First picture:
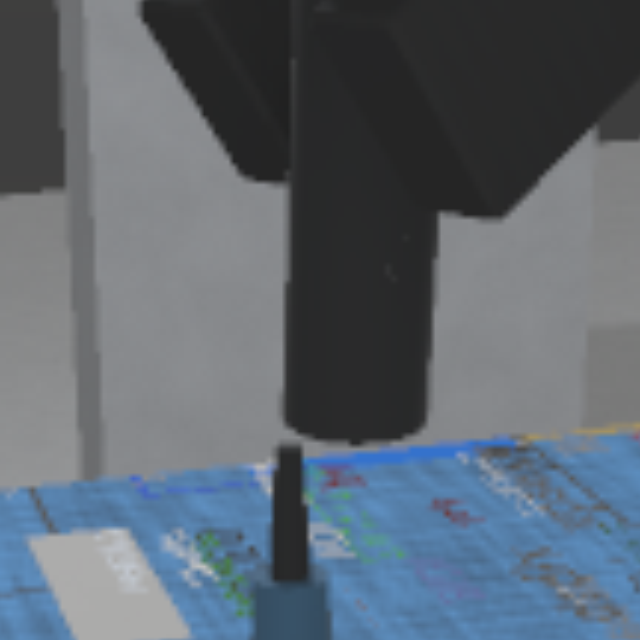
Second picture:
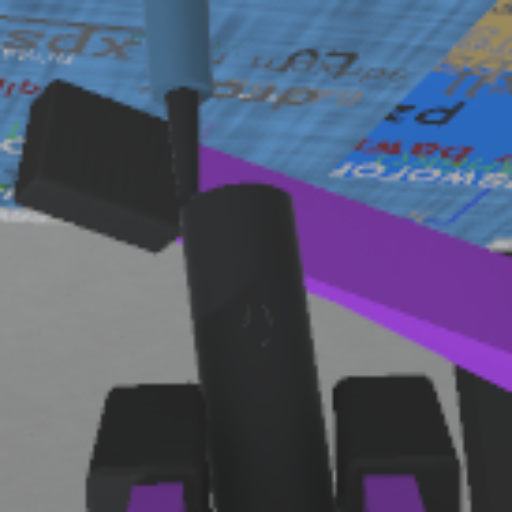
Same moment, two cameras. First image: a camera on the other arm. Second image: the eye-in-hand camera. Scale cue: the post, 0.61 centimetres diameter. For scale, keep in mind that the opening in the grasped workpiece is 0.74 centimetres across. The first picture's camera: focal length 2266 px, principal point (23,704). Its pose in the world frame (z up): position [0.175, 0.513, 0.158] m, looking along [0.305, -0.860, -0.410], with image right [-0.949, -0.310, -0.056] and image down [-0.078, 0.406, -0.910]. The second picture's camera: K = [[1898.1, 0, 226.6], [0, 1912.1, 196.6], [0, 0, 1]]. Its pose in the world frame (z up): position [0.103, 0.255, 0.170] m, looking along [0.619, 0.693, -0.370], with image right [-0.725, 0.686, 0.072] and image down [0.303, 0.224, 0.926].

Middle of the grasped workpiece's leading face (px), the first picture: (354,421)
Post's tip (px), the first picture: (288,446)
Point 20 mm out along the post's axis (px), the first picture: (286,155)
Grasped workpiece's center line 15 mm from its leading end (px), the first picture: (363,203)
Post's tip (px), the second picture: (188,195)
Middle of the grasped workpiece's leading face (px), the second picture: (235,204)
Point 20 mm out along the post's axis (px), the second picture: (204,422)
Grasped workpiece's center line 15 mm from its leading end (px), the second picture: (258,375)
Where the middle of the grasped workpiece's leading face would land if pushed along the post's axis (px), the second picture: (233,180)
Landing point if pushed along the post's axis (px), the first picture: (354,452)
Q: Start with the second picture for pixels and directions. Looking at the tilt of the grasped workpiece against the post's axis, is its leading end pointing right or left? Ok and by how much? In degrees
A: Left, 3 deg
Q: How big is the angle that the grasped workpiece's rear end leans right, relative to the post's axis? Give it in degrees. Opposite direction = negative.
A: 3
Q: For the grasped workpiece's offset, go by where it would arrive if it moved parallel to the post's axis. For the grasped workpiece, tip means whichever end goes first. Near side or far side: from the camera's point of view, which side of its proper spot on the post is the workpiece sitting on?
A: Near side
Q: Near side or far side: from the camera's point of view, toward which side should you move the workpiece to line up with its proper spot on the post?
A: Far side
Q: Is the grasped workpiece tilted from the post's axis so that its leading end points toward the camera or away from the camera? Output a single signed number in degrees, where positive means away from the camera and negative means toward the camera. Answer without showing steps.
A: 0
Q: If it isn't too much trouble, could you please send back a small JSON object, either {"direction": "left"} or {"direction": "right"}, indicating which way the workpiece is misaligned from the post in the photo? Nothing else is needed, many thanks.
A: {"direction": "right"}
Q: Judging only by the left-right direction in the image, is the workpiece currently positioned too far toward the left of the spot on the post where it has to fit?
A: No
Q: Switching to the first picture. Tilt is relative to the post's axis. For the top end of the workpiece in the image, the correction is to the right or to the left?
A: left
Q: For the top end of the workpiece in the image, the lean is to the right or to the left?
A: right
